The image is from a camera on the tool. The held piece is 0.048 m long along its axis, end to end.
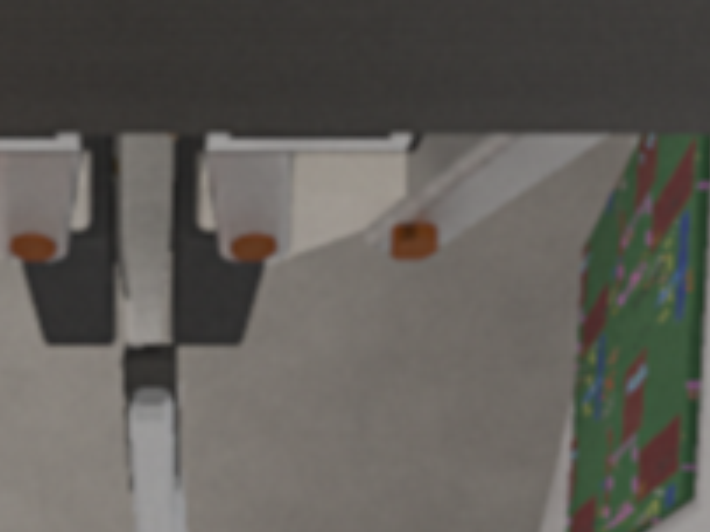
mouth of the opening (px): [149, 349]
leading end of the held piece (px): [142, 340]
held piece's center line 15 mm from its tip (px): [142, 214]
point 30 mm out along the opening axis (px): [138, 117]
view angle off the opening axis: 68 degrees
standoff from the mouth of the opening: 8.5 mm
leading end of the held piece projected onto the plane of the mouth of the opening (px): [146, 402]
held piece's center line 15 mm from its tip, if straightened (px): [136, 214]
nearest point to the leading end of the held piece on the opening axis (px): [146, 290]

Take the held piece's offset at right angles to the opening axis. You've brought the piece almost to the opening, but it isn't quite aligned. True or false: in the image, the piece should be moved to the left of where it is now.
False

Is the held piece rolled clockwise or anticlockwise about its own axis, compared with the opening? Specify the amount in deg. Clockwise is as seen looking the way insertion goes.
Hard to tell from this view: probably between 4 degrees clockwise and 47 degrees anticlockwise. I'd look again from closer, or from another side.

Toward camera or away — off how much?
17.7 mm toward the camera.
